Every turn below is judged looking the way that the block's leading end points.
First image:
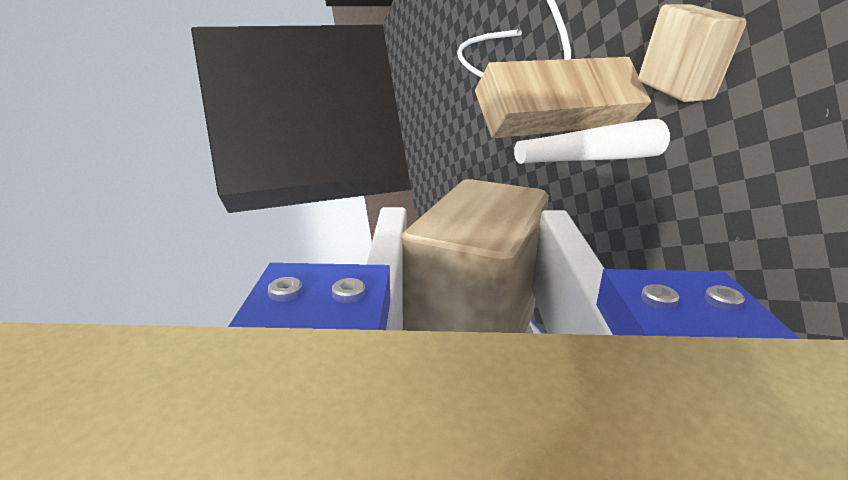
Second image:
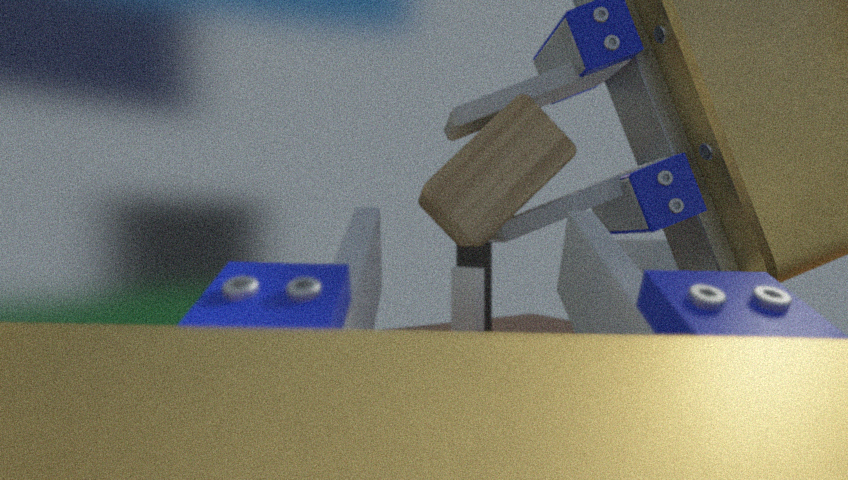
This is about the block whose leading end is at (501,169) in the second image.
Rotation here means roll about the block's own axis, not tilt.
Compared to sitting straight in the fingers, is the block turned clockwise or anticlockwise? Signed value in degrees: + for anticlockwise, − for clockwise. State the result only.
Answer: -22
